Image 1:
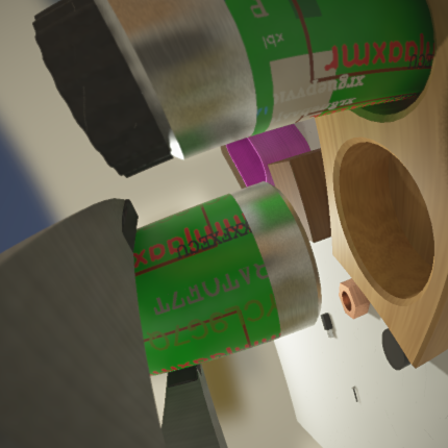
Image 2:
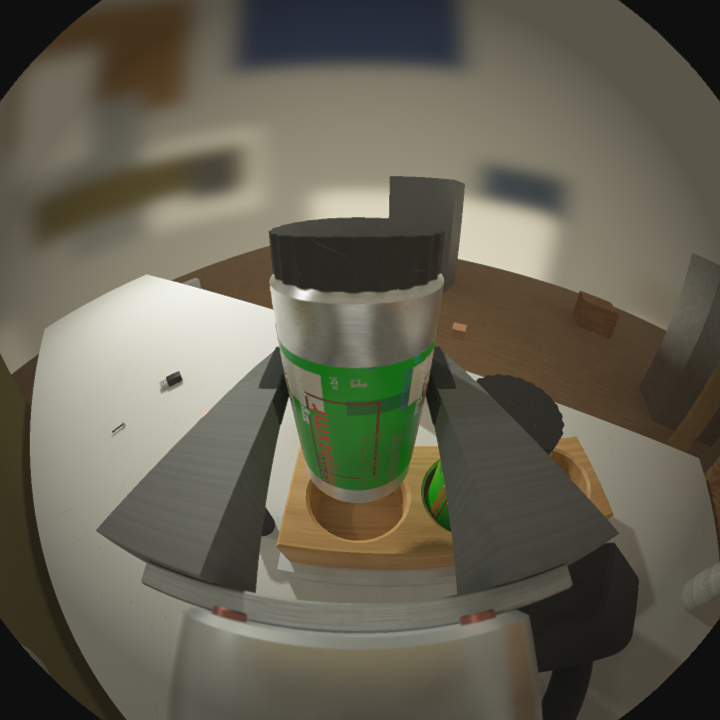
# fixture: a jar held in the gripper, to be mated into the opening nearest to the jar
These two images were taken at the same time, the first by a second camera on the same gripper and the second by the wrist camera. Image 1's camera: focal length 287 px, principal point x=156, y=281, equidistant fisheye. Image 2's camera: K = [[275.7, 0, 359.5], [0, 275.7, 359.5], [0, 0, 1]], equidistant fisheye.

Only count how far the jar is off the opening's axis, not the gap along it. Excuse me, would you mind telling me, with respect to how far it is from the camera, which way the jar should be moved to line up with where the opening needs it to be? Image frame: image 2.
Nearer the camera
